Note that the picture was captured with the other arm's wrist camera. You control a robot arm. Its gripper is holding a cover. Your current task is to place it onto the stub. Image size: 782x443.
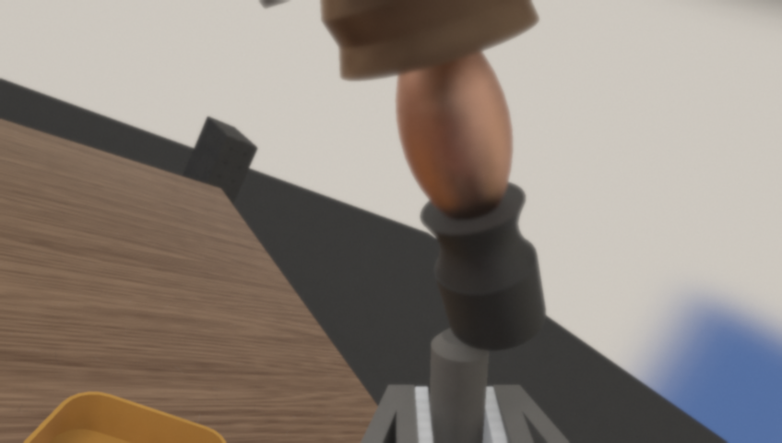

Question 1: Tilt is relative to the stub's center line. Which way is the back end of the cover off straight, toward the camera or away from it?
Toward the camera, by 16.0°.
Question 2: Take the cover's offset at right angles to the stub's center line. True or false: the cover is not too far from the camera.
False
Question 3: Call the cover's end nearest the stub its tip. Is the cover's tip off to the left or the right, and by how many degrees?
The right, 13.1°
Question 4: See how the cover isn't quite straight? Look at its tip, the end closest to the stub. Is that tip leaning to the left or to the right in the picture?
Right
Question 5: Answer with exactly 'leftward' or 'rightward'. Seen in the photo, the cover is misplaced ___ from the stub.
rightward
